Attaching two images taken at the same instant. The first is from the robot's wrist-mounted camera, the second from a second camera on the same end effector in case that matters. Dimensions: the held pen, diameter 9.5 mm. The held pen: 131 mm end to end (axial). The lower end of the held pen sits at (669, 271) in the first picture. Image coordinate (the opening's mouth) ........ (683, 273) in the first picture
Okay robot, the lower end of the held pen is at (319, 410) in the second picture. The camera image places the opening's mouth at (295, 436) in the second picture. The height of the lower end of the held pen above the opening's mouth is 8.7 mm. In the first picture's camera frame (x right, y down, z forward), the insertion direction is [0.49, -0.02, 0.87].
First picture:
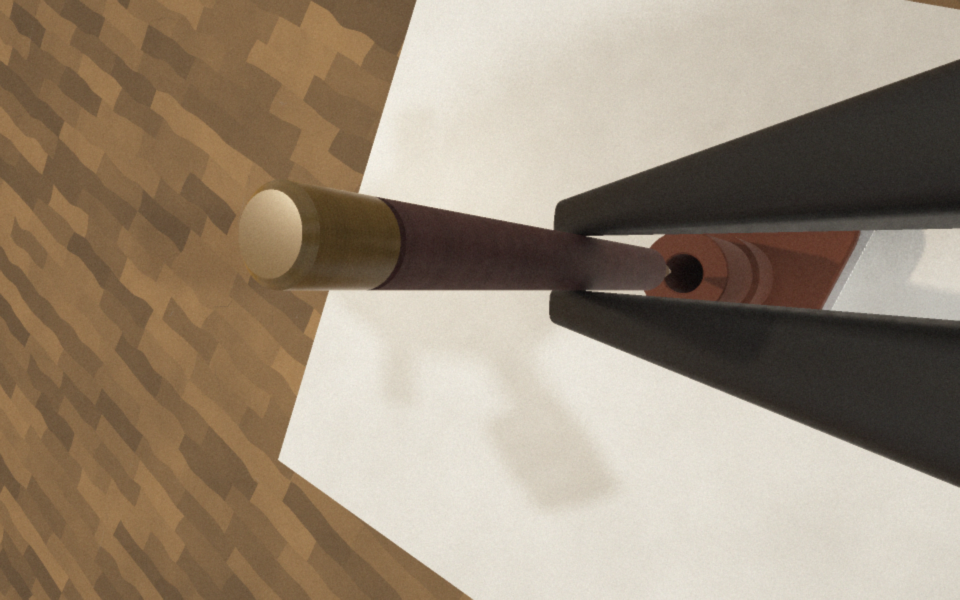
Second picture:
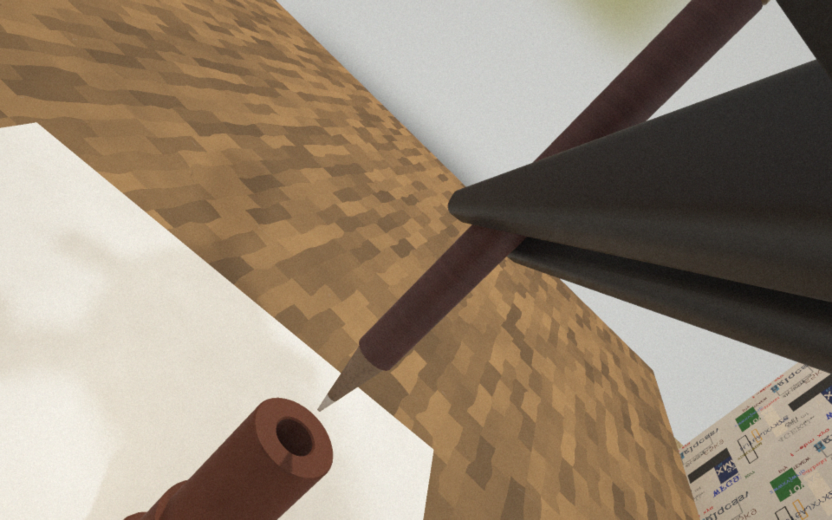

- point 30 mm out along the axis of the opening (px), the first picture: (650, 270)
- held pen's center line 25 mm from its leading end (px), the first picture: (639, 268)
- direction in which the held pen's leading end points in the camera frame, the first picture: [0.49, -0.02, 0.87]
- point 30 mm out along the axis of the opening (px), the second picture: (376, 355)
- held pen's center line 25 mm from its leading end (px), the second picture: (388, 341)
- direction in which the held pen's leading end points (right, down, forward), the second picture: [-0.66, 0.68, 0.32]
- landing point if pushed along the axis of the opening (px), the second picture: (296, 432)
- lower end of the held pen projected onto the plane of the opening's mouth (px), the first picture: (677, 272)
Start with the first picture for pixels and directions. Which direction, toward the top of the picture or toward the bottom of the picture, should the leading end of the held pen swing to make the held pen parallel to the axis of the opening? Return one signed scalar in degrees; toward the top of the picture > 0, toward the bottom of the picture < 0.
0
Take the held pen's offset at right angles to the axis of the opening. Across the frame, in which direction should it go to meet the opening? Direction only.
right
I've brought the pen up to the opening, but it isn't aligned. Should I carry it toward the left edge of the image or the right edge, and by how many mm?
The right edge, 1 mm
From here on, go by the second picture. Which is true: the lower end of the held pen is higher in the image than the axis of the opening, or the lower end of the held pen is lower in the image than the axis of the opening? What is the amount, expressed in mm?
0 mm
